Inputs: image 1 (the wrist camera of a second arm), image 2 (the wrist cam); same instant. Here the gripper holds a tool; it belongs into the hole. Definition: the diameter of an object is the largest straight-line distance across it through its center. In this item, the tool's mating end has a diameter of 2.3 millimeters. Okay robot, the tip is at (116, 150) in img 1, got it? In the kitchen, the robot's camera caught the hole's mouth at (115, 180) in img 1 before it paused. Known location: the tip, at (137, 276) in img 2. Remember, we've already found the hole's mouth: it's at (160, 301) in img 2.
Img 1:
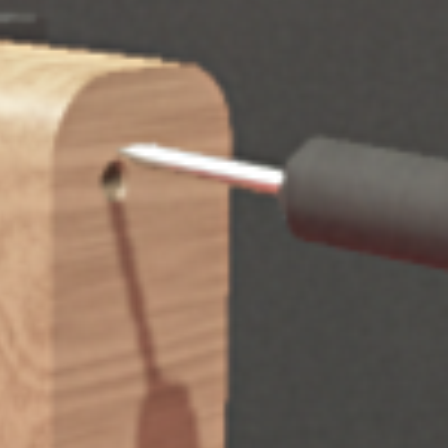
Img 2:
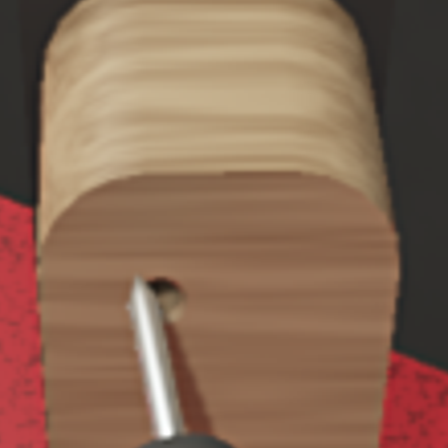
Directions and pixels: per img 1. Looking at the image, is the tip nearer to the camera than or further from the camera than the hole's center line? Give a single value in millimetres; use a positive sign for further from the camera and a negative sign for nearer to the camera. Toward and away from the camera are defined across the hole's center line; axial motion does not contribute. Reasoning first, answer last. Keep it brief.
Img 1: tip at (116, 150), hole at (115, 180)
Img 2: tip at (137, 276), hole at (160, 301)
Let g be the gap along the axis, d the offset away from img 1's camera, and s the offset downward in img 1
s ≈ -3.1 mm
In img 1 it looks -0.3 mm out along the axis: 0.75 g + 0.66 d + 0.01 s = -0.3
In img 2 it looks -1.7 mm across the axis (right is positive): 0.97 d - 0.23 s = -1.7
Solving: g = 1.8 mm, d = -2.5 mm
=> -2.5
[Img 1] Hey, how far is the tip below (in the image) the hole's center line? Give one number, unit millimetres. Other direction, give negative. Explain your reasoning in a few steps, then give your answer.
Tip at (116, 150), hole at (115, 180)
Gap along the axis ≈ 1.8 mm
Pushed straight in, it lands at (103, 148)
Its miss has a component of 30.3 px toward the top of the picture
Scale that way ≈ 9.66 px/mm
Offset = 30.3 / 9.66 = 3.1 mm
=> -3.1
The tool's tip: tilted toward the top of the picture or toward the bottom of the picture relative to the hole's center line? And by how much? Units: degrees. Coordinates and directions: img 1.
up, 2°
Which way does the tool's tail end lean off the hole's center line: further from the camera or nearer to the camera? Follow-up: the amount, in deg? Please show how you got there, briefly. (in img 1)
If it were straight, the tool would be seen about 49° from end-on
It's seen about 56° from end-on
Its tail end leans 56 - 49 = 7° further from the camera, so its tip points nearer to the camera
=> further, 7°
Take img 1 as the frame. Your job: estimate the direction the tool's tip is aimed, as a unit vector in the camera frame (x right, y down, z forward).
[-0.85, -0.25, 0.47]
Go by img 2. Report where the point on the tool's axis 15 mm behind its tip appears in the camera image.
(163, 405)
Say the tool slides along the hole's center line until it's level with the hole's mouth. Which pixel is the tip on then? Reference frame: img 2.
(137, 263)
